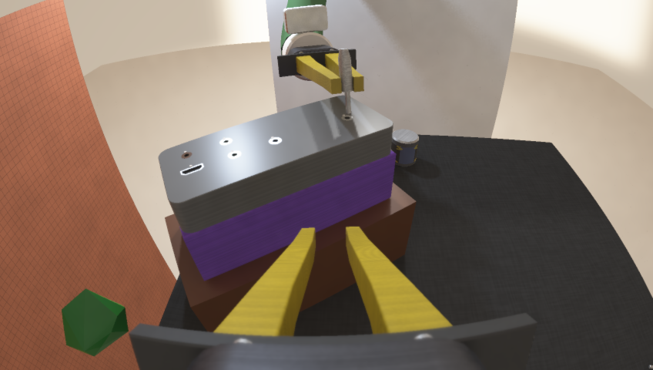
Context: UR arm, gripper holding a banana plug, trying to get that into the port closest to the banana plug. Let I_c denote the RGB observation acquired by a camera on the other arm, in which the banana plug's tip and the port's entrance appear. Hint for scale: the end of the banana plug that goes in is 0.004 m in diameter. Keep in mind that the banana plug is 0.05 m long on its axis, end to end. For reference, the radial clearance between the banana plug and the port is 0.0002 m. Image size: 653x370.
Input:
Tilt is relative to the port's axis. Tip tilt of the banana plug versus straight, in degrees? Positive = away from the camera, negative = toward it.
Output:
-10°

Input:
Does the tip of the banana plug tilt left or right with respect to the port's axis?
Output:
right

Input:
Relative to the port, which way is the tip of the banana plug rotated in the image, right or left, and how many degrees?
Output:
Right, 4 degrees

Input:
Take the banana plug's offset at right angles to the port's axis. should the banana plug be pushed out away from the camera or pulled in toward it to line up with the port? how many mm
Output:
pushed out away from the camera, 4 mm

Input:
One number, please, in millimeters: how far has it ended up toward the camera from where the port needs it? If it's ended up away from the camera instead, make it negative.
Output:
+4 mm

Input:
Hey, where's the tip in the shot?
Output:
(348, 113)

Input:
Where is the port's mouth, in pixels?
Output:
(347, 117)

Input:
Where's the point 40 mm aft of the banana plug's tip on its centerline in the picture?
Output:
(344, 61)

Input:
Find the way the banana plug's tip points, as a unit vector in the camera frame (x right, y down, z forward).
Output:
[0.10, 0.88, 0.47]

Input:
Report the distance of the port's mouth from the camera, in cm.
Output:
25.4 cm

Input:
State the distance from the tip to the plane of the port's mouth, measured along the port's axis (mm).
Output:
6 mm

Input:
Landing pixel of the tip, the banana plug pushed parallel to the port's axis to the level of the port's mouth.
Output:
(348, 120)

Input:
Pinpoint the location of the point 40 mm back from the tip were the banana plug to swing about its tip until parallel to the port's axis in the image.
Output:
(348, 63)
